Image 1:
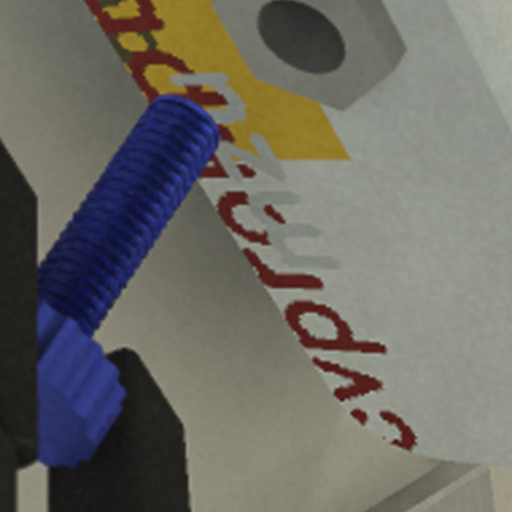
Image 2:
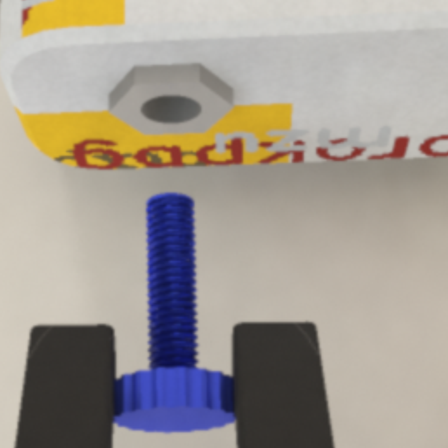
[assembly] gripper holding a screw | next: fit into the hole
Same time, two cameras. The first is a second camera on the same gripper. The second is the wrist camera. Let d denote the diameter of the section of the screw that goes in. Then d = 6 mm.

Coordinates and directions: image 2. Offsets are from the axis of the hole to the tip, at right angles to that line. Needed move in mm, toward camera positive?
4.8 mm
